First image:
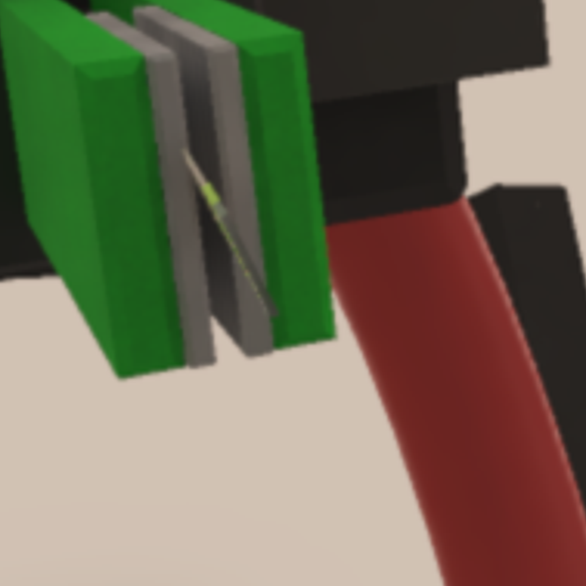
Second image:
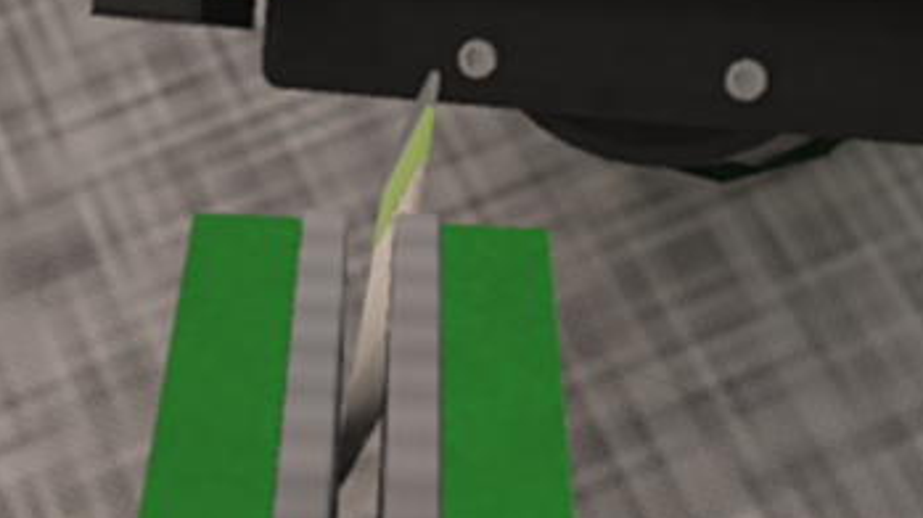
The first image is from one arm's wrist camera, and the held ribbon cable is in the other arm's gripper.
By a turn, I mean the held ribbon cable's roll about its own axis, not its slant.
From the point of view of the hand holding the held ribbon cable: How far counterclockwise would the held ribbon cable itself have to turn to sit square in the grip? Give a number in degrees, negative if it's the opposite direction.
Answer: 19
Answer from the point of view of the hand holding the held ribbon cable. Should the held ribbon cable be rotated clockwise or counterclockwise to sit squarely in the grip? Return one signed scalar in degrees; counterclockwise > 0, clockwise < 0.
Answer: 19
